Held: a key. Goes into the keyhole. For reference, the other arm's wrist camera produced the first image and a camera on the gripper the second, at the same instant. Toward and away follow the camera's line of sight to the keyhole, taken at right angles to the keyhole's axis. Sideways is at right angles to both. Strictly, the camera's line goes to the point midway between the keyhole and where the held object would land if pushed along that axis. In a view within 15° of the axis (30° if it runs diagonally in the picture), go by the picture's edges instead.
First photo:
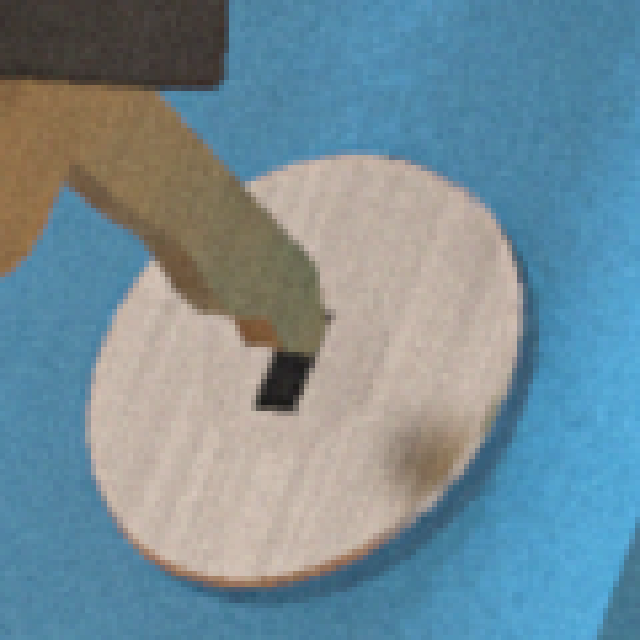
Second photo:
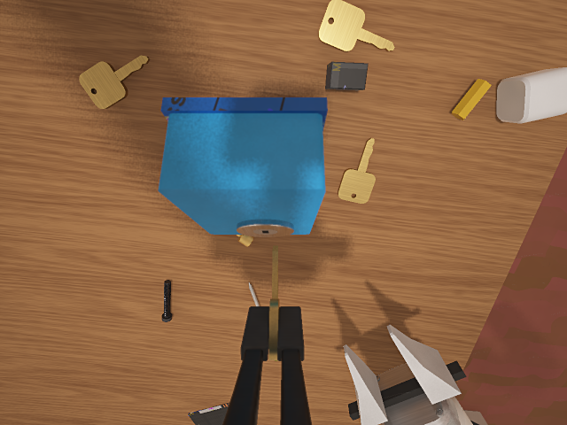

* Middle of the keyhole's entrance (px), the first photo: [292, 361]
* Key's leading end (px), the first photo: [301, 337]
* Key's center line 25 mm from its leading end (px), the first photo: [77, 106]
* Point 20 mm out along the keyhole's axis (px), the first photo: [127, 193]
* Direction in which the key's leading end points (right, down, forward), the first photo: [0.47, 0.42, 0.78]
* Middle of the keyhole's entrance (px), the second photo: [265, 231]
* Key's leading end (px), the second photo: [275, 246]
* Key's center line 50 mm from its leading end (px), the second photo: [274, 353]
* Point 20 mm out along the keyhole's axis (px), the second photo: [264, 271]
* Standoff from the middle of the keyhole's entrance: 7.1 mm
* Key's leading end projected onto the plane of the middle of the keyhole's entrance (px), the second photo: [275, 232]
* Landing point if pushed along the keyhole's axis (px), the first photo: [356, 393]
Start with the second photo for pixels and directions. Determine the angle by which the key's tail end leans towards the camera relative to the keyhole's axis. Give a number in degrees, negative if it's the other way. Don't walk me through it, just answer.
0
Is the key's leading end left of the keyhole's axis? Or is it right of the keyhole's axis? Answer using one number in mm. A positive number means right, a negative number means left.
5.3
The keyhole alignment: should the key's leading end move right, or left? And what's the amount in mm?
Left, 5.3 mm
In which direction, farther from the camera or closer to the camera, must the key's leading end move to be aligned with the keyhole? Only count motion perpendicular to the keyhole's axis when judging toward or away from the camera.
Closer
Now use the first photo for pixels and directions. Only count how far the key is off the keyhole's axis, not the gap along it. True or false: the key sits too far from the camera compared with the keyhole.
False
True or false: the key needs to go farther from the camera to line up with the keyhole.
True
